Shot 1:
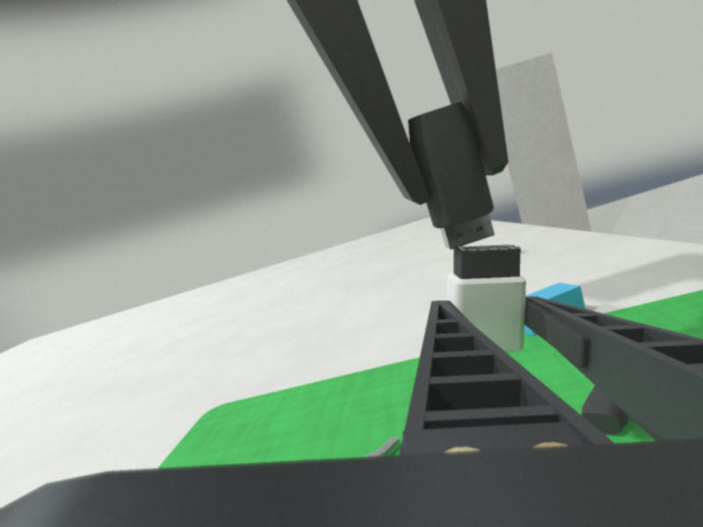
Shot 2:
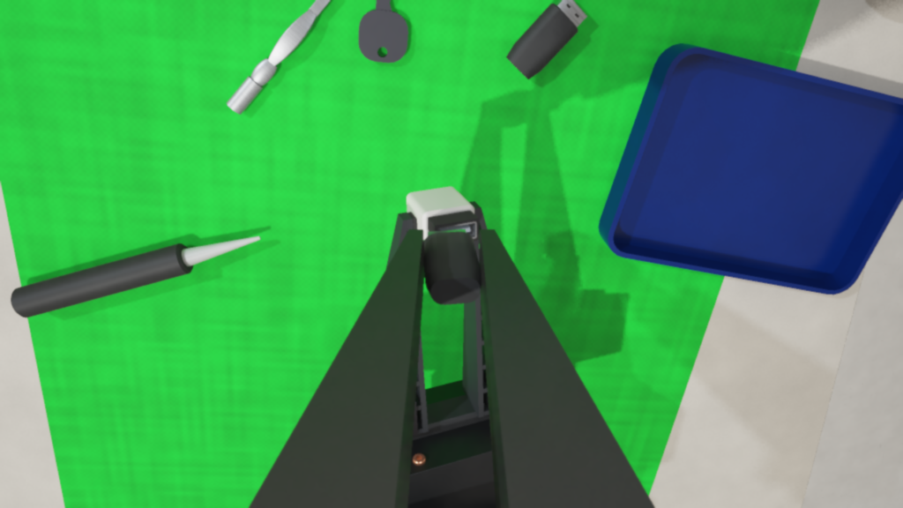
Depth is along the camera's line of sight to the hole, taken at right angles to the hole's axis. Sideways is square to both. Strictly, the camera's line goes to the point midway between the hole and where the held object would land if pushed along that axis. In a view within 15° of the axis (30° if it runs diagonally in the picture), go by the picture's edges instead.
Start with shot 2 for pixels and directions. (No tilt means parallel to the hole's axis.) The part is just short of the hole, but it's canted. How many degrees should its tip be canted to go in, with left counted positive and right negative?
+13°
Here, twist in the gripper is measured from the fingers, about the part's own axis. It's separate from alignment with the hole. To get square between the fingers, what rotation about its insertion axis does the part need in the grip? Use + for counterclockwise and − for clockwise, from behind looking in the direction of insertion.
-3°
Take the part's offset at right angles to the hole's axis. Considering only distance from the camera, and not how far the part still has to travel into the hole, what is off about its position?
It is too close to the camera
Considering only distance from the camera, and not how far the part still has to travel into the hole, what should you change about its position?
Move it farther from the camera
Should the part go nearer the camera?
No
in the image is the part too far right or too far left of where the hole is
too far left
